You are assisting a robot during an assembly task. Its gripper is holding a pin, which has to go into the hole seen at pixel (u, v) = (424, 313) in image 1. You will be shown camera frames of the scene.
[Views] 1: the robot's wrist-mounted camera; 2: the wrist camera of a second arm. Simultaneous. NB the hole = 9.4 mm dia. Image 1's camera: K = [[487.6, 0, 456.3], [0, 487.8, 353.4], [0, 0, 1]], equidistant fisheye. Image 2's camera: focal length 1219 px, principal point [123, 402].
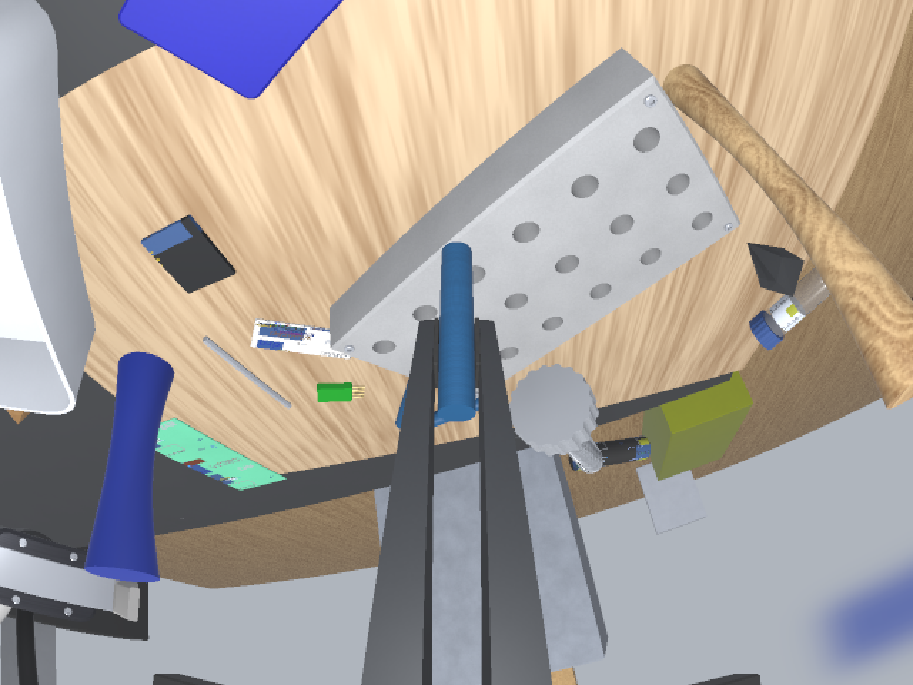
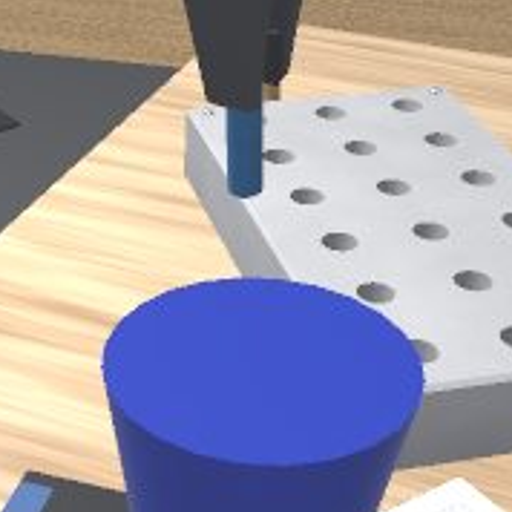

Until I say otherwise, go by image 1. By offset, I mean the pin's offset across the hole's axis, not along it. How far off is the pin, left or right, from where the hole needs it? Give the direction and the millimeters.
14.2 mm right
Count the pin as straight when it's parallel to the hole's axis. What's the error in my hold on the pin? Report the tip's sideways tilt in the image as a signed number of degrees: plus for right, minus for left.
10°
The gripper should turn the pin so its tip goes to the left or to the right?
So the tip goes to the left.
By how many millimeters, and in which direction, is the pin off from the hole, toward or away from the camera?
39.9 mm toward the camera
